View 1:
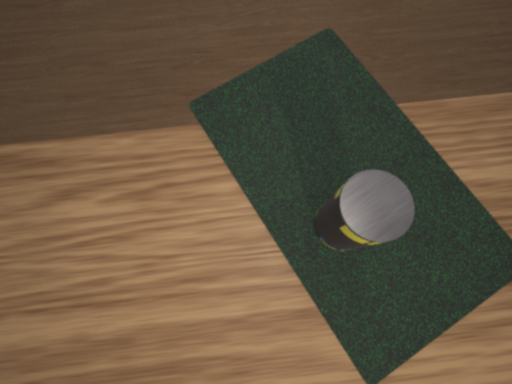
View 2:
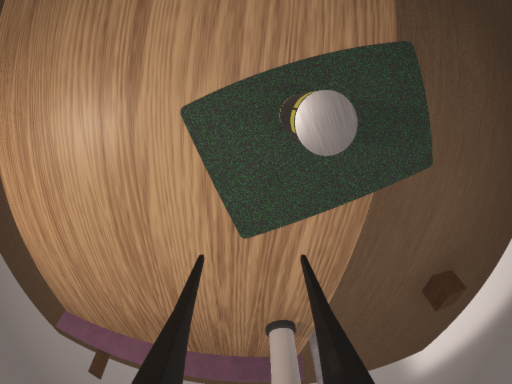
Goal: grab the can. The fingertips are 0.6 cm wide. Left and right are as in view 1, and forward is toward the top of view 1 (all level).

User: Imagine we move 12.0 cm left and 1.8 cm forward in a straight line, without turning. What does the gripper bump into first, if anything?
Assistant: Nothing
